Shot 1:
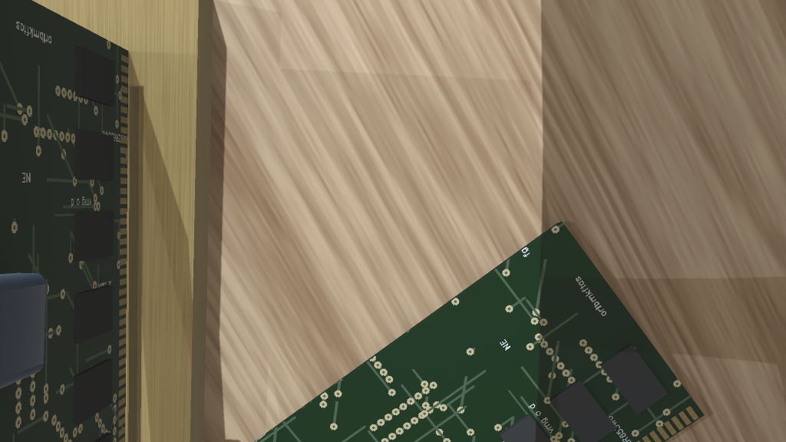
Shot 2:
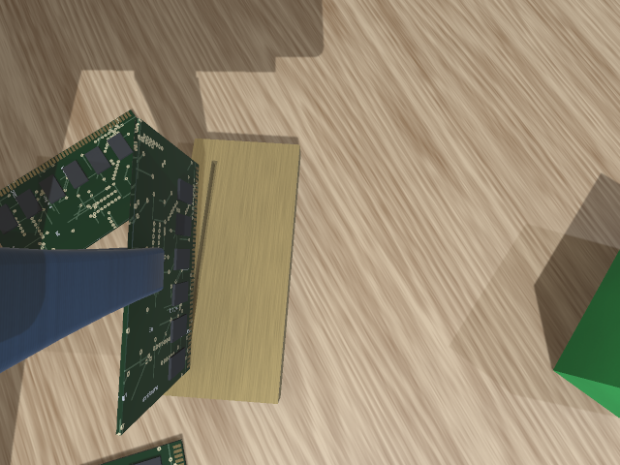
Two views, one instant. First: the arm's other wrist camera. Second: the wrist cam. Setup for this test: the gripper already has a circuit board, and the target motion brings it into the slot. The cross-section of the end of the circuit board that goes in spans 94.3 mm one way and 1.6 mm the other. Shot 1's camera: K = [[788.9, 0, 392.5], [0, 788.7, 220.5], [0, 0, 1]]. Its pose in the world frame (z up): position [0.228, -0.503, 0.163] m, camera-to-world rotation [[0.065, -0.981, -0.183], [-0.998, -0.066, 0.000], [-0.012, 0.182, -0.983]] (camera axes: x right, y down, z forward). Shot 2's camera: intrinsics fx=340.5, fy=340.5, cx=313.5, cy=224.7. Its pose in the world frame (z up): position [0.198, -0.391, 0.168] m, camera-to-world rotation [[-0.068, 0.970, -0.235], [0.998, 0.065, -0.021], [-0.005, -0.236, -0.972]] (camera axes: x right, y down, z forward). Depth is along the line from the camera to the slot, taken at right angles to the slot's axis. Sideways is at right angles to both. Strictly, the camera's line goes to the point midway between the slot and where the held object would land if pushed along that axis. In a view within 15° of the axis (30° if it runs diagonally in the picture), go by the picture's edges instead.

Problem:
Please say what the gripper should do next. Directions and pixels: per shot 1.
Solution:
Tilt the circuit board's tail end 9° down in the image, pivoting on its leading end. Twist it 3° clockwise, as seen from its tail end. Move the circuit board 0.7 mm left and 8.1 mm down in the image. Then slide it straight in.
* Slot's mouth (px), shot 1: (134, 313)
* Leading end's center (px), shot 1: (123, 286)
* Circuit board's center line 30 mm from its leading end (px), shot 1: (55, 306)
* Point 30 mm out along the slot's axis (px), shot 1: (77, 364)
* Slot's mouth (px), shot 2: (201, 249)
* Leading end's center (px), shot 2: (193, 264)
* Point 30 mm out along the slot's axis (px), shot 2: (177, 237)
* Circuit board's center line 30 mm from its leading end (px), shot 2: (165, 267)
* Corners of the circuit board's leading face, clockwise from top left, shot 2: (195, 169), (199, 169), (190, 363), (186, 363)
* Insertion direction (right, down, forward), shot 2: [0.00, 0.24, 0.97]
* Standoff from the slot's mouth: 7.6 mm
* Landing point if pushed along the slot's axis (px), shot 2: (198, 266)
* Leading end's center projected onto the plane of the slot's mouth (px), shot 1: (135, 276)
